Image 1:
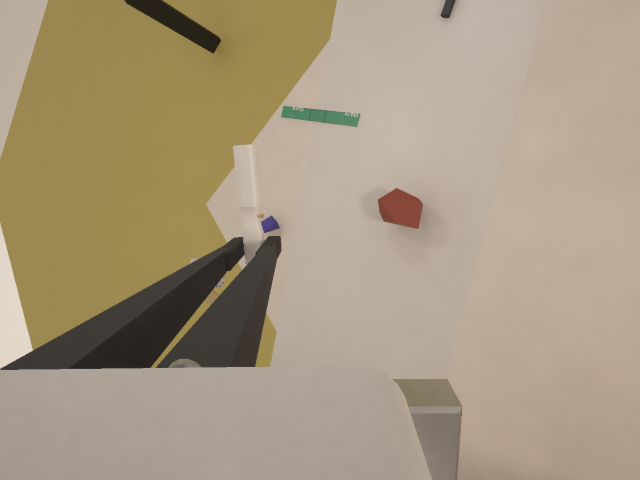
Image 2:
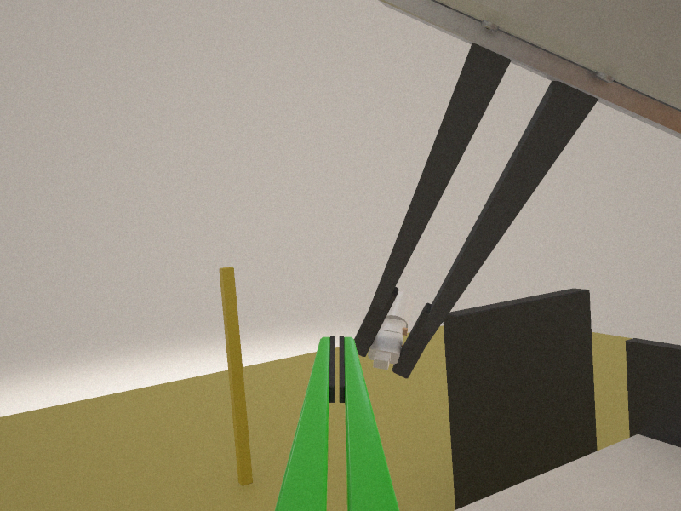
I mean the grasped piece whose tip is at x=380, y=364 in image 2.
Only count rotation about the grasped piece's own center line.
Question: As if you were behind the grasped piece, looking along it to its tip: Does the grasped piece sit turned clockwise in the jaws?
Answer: Yes
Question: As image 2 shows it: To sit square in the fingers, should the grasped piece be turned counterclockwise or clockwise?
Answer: Clockwise
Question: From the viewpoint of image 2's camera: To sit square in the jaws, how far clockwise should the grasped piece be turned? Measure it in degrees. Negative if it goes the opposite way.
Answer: +19
